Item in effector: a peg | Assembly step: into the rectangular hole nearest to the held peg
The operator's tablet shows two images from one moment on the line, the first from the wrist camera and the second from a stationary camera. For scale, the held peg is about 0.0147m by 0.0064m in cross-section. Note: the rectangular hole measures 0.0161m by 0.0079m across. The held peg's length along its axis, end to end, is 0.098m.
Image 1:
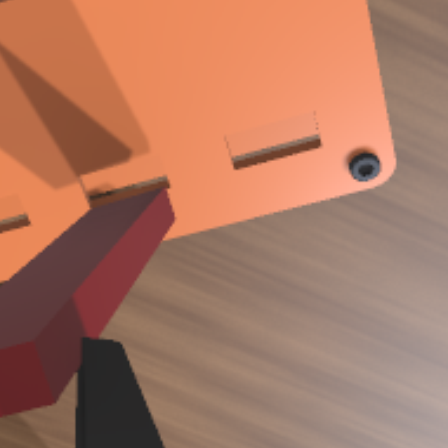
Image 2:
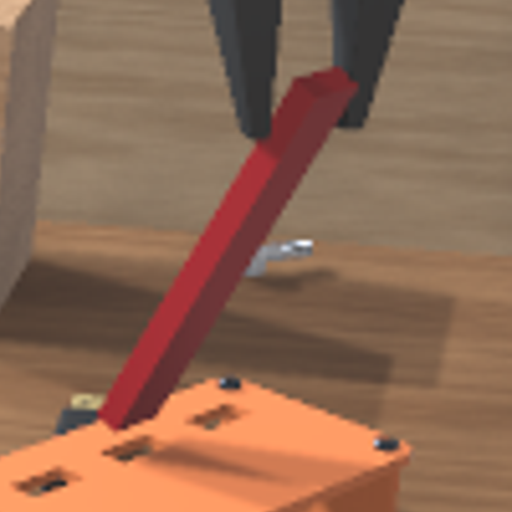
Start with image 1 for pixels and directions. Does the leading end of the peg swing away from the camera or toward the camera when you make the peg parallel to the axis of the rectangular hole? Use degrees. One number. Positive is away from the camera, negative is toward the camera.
-26

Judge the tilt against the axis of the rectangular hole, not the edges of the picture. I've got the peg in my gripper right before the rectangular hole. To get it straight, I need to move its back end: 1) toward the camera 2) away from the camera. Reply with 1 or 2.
2

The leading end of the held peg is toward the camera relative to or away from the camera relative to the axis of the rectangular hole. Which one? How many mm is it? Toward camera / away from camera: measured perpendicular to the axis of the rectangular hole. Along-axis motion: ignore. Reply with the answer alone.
2 mm away

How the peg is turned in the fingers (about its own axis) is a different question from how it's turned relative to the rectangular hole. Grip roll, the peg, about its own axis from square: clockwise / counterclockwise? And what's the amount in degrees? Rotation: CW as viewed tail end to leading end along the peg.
24° counterclockwise

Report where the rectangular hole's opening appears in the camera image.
[123, 182]

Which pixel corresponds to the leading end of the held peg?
[132, 214]

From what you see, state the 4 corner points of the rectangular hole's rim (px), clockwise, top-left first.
[76, 176], [159, 154], [171, 187], [90, 209]

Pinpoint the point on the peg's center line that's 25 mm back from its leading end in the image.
[109, 240]

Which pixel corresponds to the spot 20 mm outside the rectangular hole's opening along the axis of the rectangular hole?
[124, 246]

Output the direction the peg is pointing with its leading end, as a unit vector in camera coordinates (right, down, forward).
[0.25, -0.23, 0.94]

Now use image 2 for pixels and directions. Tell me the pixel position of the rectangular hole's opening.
[135, 448]

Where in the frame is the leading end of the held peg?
[126, 415]

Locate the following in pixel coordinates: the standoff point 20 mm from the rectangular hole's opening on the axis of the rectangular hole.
[140, 365]

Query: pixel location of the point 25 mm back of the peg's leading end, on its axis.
[173, 336]

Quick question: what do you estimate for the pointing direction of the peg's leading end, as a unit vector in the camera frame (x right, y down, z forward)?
[-0.34, 0.69, 0.63]

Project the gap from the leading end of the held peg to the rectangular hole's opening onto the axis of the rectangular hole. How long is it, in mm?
7 mm

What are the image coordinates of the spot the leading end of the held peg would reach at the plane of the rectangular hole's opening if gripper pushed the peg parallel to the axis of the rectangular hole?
[124, 446]

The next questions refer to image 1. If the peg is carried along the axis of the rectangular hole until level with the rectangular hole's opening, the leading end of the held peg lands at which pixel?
[132, 191]
